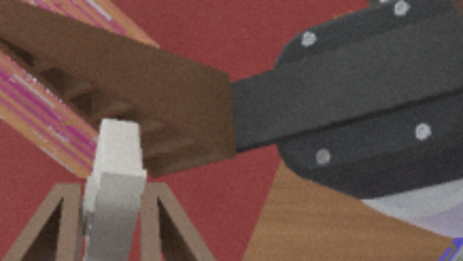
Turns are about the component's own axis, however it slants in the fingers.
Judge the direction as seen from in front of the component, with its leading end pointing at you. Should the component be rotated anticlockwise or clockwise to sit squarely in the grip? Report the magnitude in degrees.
clockwise, 10.1 degrees
